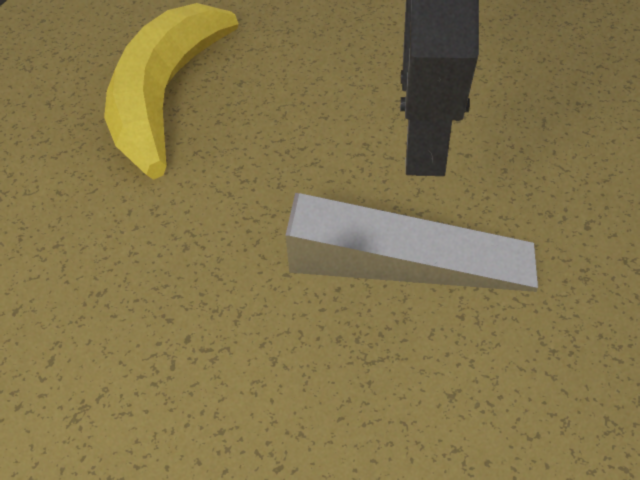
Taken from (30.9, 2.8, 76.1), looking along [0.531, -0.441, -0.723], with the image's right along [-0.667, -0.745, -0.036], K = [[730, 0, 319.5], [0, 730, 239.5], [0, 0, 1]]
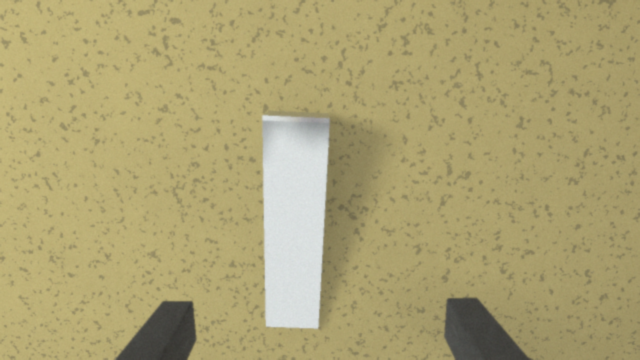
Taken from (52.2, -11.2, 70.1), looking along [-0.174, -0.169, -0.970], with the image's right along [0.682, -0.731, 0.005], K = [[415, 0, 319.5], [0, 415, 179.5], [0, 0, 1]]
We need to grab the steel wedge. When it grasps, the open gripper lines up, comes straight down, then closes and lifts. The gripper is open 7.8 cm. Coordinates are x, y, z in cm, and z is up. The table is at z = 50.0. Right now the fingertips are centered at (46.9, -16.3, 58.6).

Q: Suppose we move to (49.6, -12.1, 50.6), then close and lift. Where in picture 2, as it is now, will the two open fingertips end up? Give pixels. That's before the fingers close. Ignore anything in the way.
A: (210, 131) and (376, 130)

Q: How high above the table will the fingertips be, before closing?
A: 0.6 cm

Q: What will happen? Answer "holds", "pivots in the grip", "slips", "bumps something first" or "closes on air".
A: holds
